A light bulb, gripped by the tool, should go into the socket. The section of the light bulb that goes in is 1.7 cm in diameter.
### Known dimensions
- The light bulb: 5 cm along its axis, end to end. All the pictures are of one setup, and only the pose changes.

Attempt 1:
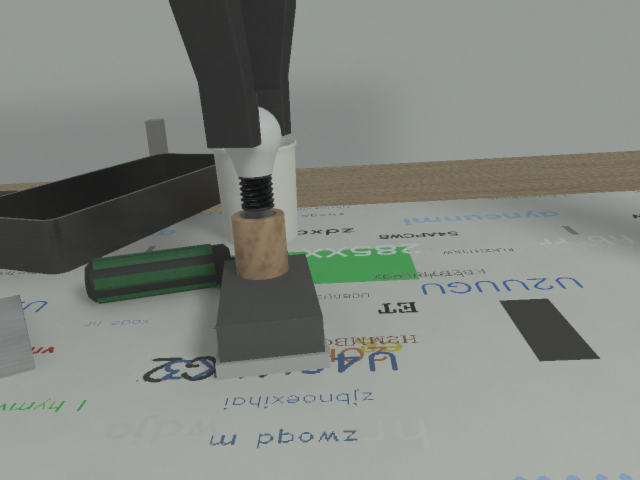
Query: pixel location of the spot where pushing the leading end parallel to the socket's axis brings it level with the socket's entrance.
[258, 212]
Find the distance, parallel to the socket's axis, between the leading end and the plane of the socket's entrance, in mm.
2.6 mm

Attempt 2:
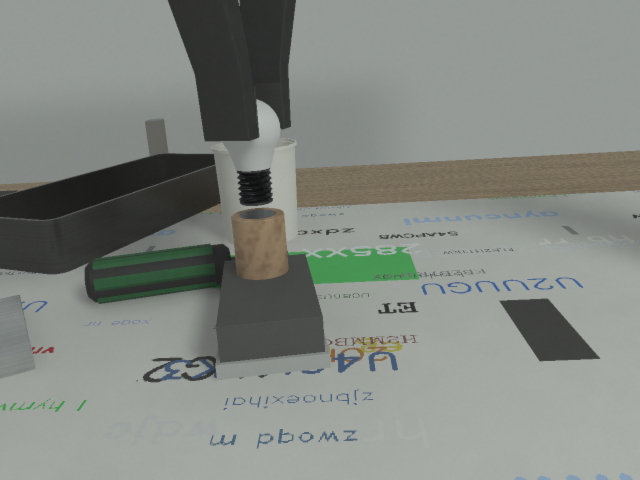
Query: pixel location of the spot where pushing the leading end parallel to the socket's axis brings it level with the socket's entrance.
[257, 214]
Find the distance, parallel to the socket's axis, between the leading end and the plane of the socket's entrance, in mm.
6.1 mm

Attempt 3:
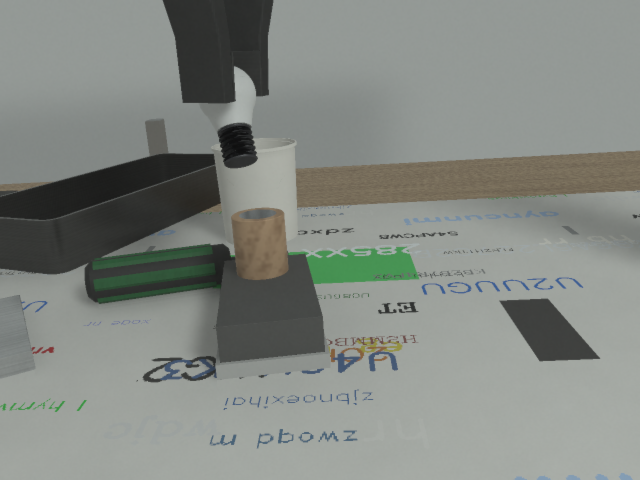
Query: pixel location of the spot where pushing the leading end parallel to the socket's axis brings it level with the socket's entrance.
[246, 214]
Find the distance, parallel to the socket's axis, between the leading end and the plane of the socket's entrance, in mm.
25.9 mm

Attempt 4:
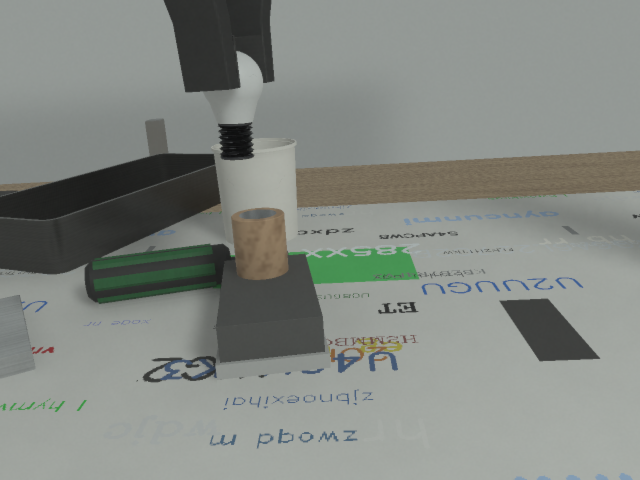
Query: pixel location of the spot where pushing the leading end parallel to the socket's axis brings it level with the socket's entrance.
[242, 213]
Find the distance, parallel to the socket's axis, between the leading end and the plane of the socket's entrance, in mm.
28.0 mm

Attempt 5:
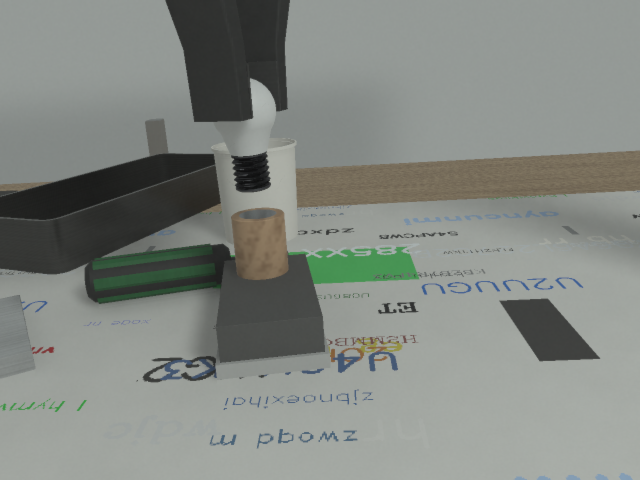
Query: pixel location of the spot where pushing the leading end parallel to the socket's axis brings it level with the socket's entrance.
[256, 221]
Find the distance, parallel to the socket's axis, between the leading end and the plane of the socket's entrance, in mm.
16.3 mm

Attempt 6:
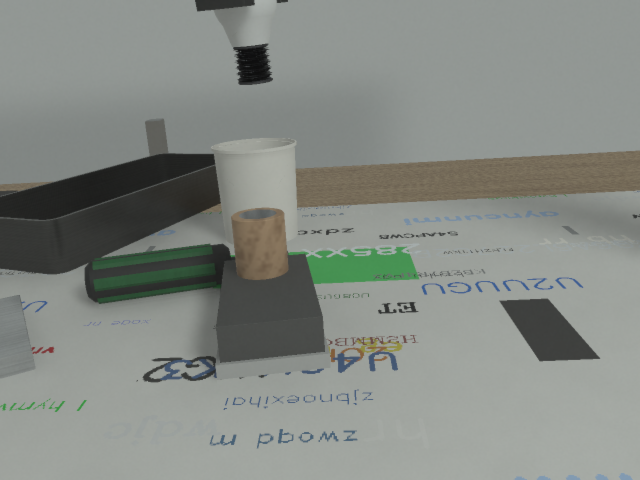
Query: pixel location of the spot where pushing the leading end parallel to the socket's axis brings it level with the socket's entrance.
[266, 211]
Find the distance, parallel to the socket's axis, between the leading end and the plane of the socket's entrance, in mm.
62.7 mm

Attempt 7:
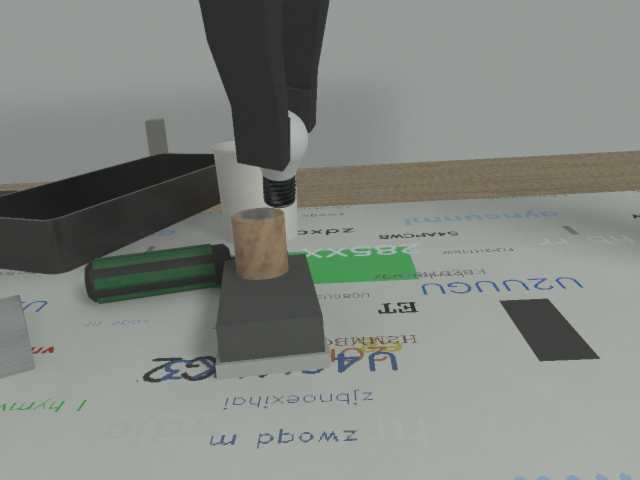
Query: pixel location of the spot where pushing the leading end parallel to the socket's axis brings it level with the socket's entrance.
[280, 205]
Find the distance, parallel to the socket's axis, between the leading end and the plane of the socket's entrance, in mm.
3.0 mm
